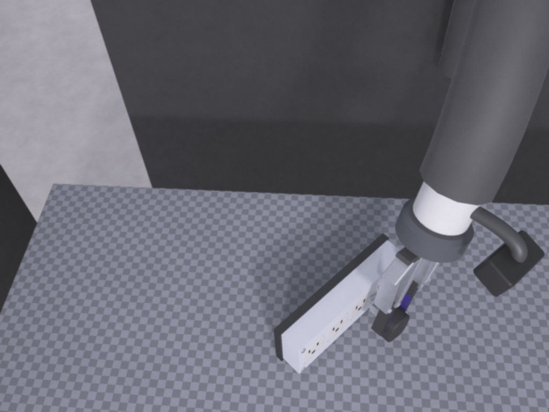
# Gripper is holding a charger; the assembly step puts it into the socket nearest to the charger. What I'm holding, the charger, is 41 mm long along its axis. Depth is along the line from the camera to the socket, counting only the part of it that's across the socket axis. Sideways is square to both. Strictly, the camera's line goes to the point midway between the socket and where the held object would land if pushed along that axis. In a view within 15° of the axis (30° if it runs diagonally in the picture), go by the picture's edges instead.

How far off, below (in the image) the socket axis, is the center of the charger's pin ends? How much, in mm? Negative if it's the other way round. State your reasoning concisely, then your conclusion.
Tip at (371, 305), socket at (360, 306)
Gap along the axis ≈ 9.5 mm
Pushed straight in, it lands at (365, 300)
Its miss has a component of 8.0 px toward the top of the picture
Scale that way ≈ 0.88 px/mm
Offset = 8.0 / 0.88 = 9.1 mm
Answer: -9.1

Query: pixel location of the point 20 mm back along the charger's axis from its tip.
(385, 317)

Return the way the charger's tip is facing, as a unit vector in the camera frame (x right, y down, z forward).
[-0.66, -0.56, 0.50]

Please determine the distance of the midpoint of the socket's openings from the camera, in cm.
67.5 cm

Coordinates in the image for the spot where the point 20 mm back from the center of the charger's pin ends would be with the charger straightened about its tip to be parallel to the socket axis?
(385, 317)
